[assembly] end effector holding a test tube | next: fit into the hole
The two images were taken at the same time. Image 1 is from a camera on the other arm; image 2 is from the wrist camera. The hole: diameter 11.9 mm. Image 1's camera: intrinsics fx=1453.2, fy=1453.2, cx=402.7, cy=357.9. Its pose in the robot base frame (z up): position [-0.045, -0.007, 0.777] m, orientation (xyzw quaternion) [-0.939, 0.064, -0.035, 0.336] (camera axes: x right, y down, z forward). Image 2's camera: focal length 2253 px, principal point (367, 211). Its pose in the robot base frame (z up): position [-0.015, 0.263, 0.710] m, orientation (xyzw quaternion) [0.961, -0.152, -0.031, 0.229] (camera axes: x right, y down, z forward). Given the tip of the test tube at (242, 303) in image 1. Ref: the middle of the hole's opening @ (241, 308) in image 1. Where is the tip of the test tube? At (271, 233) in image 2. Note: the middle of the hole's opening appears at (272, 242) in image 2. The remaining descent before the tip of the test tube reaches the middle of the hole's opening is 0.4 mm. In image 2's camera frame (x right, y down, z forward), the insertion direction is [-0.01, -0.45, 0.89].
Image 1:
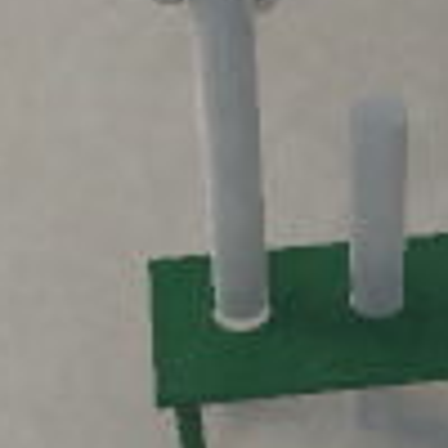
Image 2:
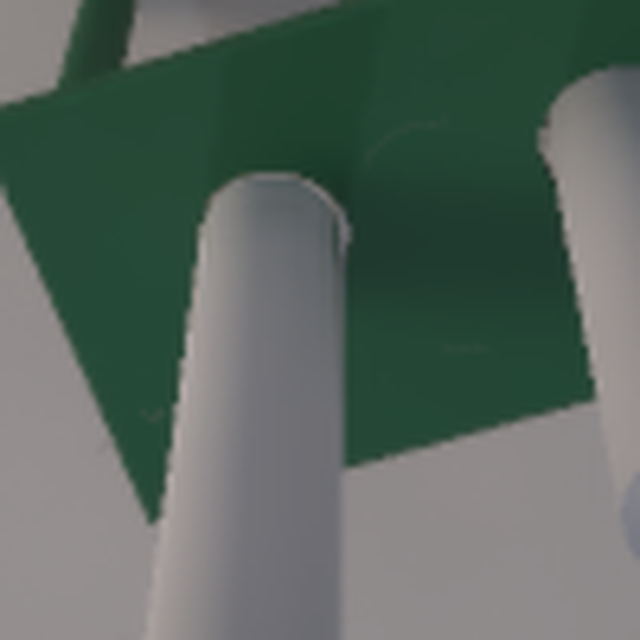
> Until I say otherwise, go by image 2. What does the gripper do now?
Tilt the test tube's back end 3 degrees further from the camera, pivoting on its tip. Move the test tube 1 mm further from the camera. Then guide it straight in.
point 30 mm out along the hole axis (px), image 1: (230, 201)
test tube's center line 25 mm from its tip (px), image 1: (235, 210)
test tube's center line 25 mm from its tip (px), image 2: (261, 388)
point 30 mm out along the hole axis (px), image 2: (259, 457)
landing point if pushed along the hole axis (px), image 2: (271, 231)
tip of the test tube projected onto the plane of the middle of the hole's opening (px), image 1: (242, 304)
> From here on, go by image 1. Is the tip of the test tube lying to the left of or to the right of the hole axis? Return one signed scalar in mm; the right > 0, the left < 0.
0
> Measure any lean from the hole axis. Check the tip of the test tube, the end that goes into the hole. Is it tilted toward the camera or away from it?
Toward the camera
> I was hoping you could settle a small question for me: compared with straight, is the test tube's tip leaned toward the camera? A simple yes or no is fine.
Yes
